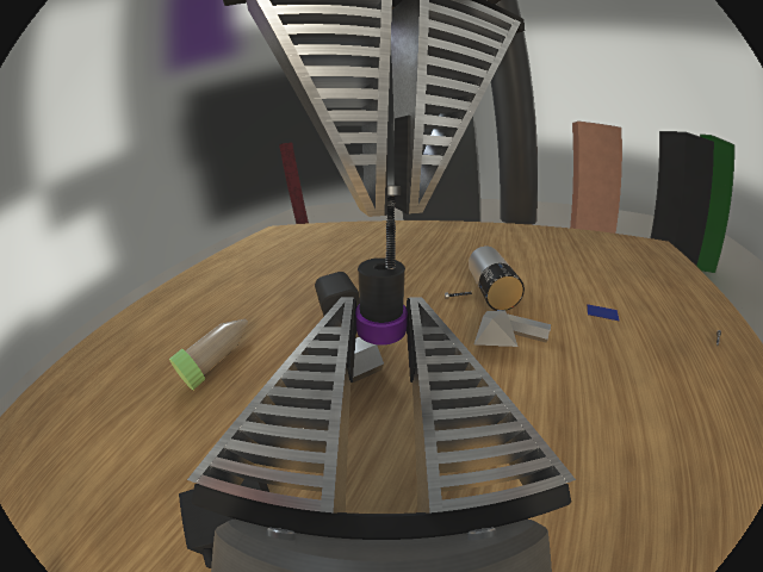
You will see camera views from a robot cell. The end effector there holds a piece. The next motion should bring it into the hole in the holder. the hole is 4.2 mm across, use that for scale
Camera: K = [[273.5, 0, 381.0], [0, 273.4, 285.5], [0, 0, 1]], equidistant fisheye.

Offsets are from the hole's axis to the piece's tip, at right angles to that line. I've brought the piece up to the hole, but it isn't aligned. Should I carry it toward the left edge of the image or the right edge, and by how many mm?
The left edge, 3 mm
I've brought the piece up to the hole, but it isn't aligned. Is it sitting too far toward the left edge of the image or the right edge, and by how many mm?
The right edge, 3 mm
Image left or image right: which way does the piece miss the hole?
Image right
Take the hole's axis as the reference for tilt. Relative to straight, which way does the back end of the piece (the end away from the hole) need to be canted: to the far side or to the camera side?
Camera side
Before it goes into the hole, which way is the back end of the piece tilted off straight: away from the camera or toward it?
The back end is tilted 12° away from the camera.
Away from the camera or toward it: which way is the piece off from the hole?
toward
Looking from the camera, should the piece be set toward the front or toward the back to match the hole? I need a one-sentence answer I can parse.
It should be set toward the back.
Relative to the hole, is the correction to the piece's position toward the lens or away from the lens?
Away from the lens
